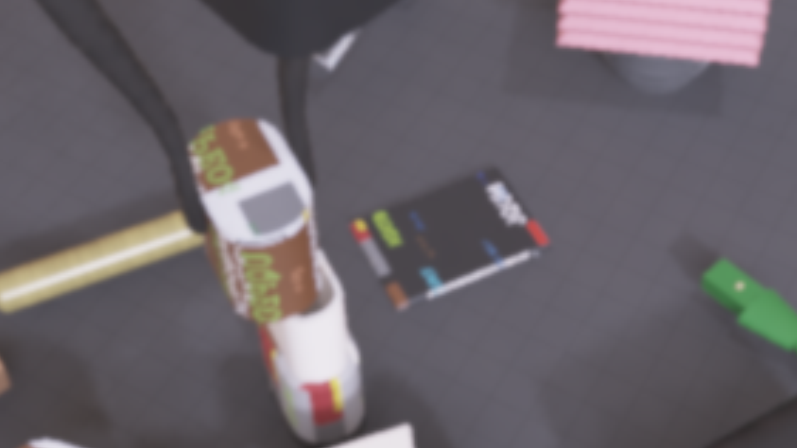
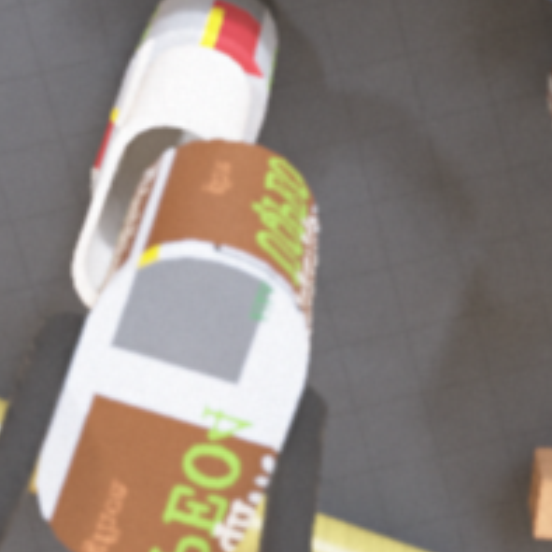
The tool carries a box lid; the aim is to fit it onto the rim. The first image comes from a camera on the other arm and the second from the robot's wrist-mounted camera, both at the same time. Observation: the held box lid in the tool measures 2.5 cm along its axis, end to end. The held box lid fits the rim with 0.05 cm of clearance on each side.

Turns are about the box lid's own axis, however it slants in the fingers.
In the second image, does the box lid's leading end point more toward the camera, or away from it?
Away
